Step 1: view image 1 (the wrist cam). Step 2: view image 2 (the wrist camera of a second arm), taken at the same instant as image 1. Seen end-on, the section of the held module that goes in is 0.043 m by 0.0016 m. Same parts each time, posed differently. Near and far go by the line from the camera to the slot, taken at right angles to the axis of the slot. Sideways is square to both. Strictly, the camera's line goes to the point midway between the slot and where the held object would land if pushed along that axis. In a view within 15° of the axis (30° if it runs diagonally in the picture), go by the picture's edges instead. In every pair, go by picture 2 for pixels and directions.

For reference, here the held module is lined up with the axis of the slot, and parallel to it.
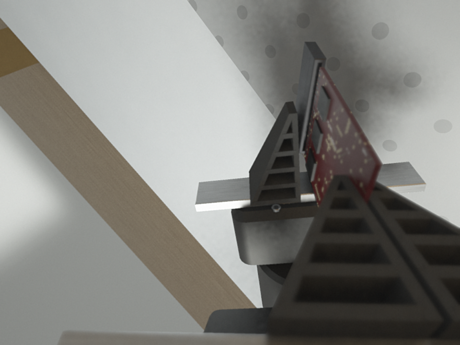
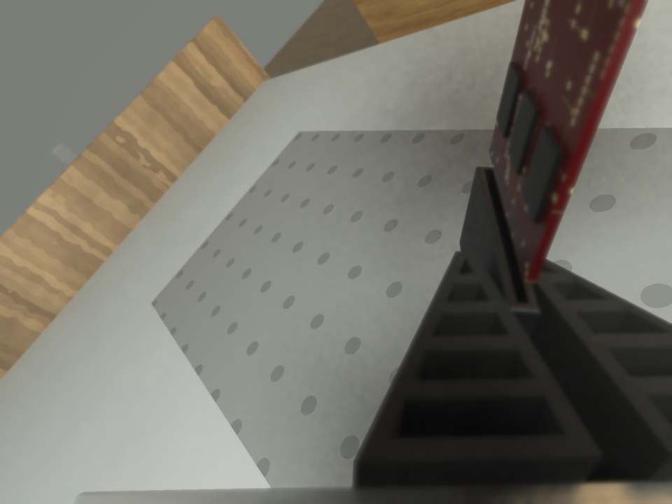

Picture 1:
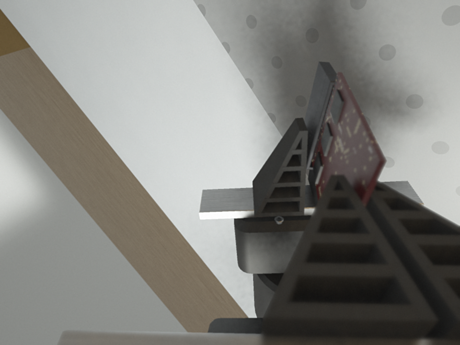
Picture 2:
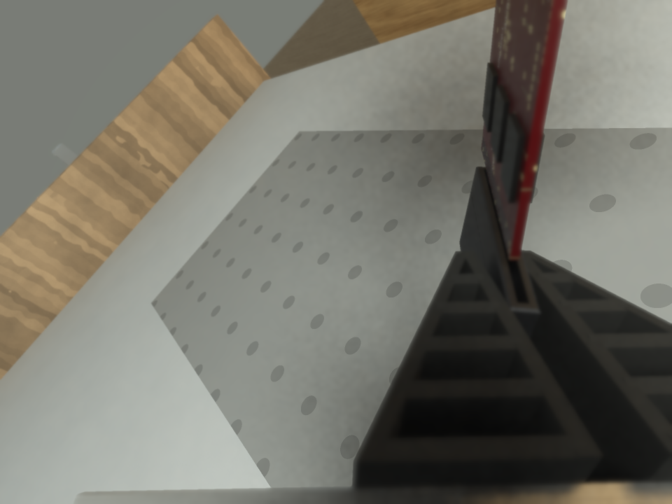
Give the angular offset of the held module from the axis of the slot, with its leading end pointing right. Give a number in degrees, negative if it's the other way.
6.3

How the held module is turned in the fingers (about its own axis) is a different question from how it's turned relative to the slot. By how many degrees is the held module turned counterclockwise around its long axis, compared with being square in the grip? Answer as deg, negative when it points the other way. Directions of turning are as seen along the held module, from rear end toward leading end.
-4.9

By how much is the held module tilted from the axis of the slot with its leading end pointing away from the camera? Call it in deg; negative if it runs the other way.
-0.3

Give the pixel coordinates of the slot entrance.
(502,224)

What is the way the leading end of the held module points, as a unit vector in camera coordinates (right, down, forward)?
[0.10, 0.79, 0.61]

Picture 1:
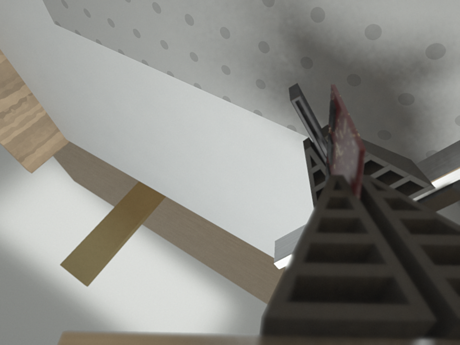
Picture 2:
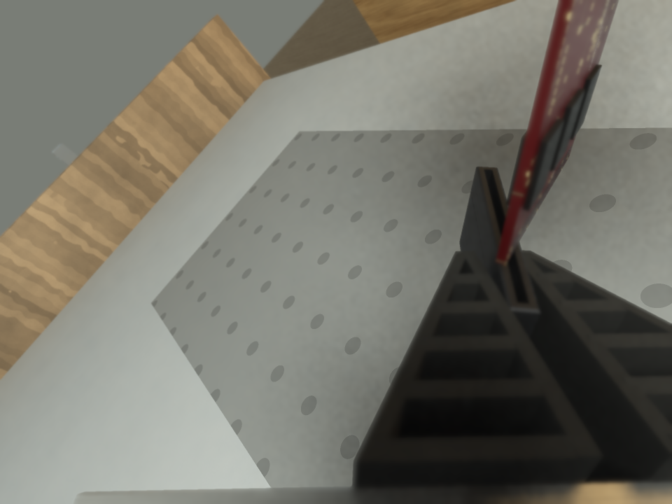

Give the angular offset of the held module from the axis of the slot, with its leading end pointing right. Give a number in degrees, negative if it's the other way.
2.4

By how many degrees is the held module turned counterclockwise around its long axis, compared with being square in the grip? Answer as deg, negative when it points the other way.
5.6

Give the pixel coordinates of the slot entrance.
(502,224)

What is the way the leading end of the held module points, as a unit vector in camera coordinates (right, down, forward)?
[0.04, 0.77, 0.64]
